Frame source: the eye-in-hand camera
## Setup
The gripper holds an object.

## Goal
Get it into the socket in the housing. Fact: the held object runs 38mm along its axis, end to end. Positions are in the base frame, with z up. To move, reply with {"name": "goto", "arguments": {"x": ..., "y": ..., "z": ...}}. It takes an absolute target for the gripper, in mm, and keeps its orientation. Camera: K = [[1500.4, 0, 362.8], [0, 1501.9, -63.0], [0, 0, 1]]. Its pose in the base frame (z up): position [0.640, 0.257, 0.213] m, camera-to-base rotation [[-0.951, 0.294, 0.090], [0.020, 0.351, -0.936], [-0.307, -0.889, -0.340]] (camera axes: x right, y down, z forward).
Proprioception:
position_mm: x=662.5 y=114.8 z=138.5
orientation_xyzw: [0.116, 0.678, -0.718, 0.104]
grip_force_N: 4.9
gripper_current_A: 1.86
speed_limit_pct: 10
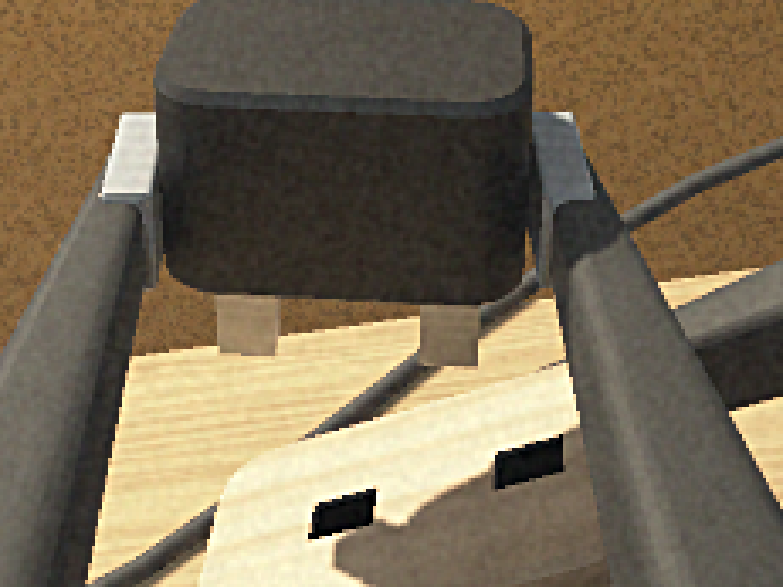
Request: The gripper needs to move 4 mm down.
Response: {"name": "goto", "arguments": {"x": 662.5, "y": 114.8, "z": 134.5}}
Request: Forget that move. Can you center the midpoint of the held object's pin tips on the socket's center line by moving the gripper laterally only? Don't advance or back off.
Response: {"name": "goto", "arguments": {"x": 659.4, "y": 121.6, "z": 138.9}}
